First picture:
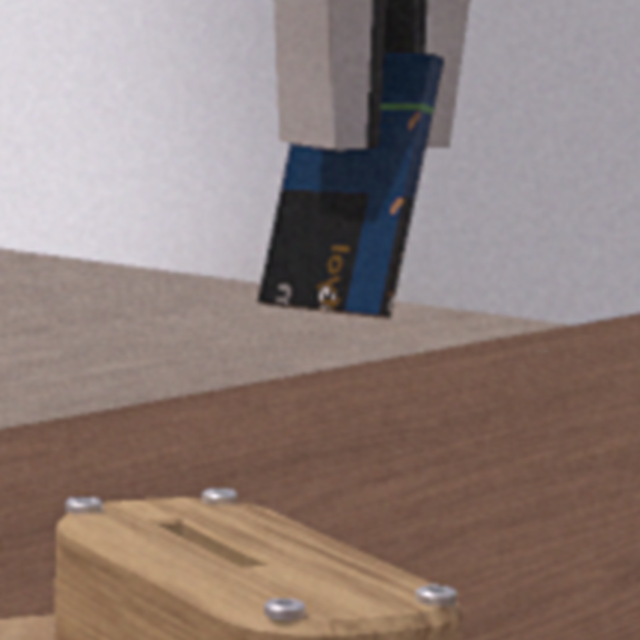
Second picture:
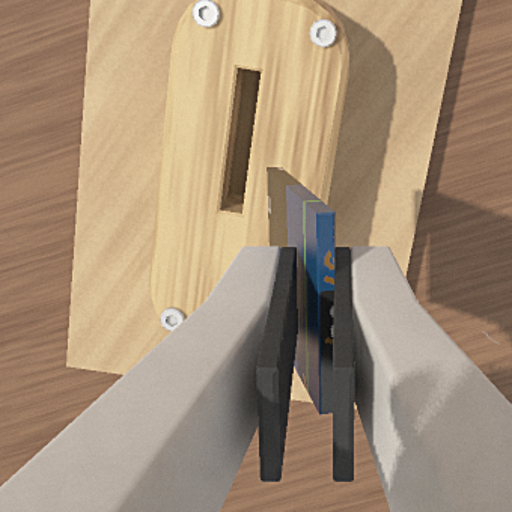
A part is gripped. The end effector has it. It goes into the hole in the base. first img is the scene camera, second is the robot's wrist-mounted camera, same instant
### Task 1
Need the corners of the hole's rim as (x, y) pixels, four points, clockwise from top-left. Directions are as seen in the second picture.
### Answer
(237, 67), (260, 71), (241, 214), (219, 211)

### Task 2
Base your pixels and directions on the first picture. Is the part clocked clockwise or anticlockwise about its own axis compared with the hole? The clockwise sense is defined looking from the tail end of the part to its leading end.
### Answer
Anticlockwise

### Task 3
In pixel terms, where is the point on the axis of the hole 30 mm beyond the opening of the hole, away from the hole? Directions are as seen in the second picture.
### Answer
(216, 185)

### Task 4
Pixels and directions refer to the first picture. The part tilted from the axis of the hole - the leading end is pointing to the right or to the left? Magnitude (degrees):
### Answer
Left, 9 deg

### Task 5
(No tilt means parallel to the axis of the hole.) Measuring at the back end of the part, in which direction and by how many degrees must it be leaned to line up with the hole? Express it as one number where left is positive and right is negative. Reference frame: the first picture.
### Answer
+9°

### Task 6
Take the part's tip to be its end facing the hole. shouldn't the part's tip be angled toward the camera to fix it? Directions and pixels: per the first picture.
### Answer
no

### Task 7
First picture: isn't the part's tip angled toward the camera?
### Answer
yes

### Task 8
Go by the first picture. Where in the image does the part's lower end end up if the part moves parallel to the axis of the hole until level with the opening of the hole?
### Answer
(310, 550)

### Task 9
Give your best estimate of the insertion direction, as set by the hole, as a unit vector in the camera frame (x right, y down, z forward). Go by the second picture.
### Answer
[0.00, -0.33, 0.94]

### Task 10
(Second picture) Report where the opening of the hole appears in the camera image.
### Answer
(239, 143)

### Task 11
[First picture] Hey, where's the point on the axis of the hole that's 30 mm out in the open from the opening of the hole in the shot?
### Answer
(221, 305)

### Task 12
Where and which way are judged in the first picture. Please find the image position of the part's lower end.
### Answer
(321, 311)

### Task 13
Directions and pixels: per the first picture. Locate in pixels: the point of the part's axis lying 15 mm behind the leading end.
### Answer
(346, 191)

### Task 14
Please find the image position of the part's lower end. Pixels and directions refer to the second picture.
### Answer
(276, 247)

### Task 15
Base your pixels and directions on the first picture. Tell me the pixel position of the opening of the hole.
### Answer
(211, 541)

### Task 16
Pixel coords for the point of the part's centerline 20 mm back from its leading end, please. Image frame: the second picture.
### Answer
(304, 286)

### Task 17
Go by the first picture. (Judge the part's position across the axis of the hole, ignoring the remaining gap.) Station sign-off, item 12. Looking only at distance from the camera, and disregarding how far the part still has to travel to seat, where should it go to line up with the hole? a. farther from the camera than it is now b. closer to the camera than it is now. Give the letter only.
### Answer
a

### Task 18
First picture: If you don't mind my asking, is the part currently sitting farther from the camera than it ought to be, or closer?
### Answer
closer

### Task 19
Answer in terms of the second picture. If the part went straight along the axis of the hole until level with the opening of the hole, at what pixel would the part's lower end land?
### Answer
(288, 194)

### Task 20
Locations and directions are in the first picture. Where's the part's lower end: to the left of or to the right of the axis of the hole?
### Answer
Right

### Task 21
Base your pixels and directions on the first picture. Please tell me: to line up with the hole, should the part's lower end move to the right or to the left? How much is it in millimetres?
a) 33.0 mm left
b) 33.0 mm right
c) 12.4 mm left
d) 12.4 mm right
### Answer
c

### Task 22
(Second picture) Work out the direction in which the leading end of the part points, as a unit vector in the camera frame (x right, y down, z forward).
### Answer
[-0.25, -0.26, 0.93]

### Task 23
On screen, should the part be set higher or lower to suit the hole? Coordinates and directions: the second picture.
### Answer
higher

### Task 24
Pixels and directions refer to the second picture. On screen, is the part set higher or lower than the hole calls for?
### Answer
lower

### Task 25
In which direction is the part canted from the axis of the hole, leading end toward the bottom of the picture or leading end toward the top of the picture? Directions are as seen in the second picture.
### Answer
Down
